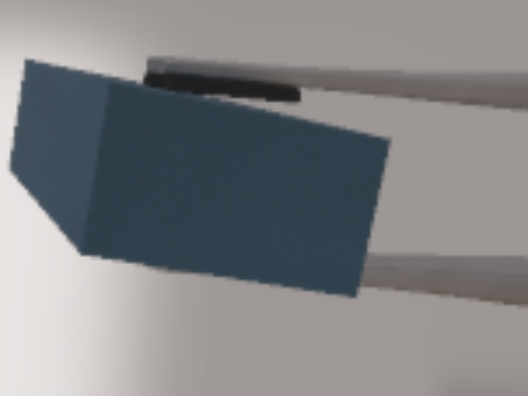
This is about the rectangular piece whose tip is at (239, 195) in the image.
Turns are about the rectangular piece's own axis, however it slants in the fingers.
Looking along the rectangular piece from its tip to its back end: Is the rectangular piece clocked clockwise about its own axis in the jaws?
Yes
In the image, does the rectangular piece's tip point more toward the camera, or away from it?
Toward
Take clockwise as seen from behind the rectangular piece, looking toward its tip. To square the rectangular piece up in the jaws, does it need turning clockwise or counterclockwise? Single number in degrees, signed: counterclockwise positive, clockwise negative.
-6
